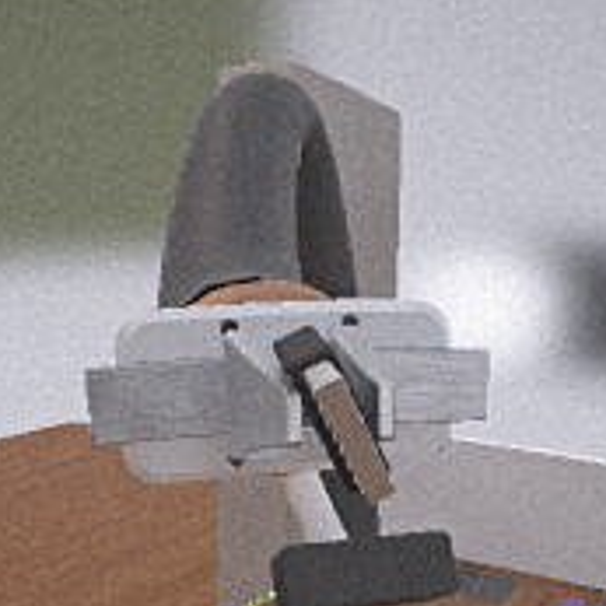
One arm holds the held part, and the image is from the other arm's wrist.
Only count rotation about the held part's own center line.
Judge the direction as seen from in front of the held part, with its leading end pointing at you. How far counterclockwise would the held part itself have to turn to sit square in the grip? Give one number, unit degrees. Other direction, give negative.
-26
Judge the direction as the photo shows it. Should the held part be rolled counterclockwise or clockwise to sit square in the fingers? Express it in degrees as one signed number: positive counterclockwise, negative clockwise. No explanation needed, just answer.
-26
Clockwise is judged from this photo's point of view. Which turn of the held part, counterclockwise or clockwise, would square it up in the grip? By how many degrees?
Clockwise, 26°
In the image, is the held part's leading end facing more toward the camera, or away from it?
Toward
